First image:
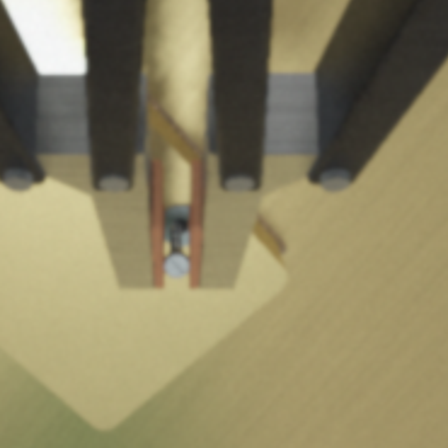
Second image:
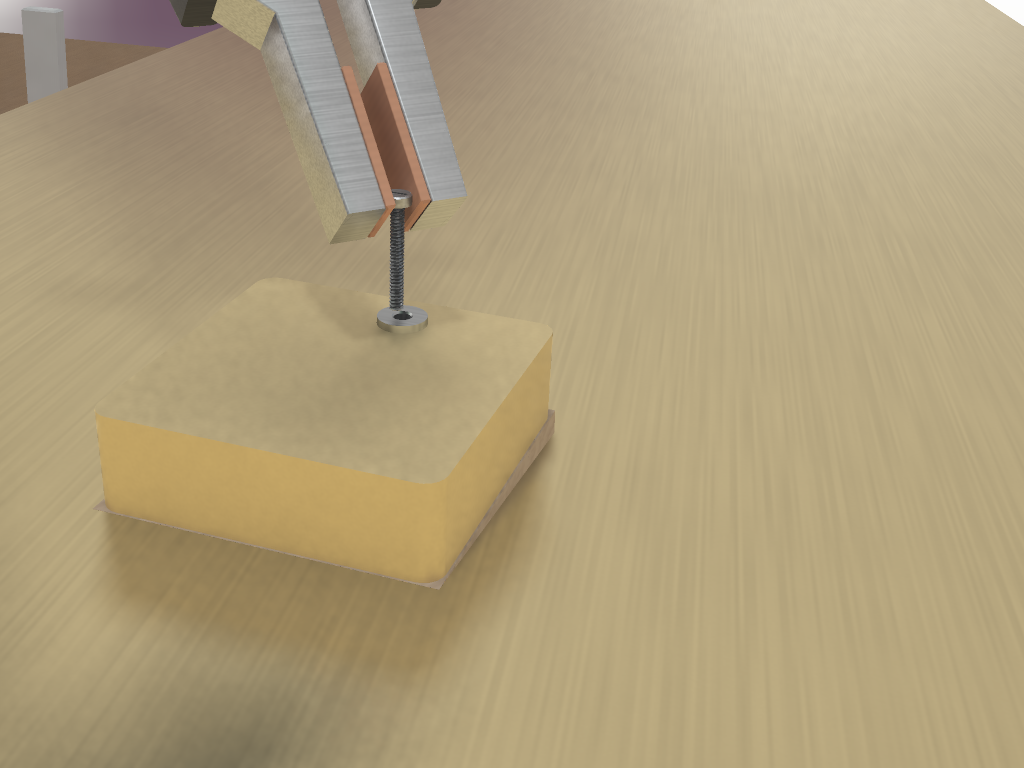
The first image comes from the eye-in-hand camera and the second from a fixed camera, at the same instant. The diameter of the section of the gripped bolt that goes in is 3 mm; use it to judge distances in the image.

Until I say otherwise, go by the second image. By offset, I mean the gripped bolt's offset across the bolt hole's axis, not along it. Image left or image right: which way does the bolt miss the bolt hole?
Image left
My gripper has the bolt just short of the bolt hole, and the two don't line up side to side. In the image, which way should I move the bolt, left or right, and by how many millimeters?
Right, 1.2 mm
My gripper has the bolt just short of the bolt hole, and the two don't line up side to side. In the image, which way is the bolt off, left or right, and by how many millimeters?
Left, 1.2 mm
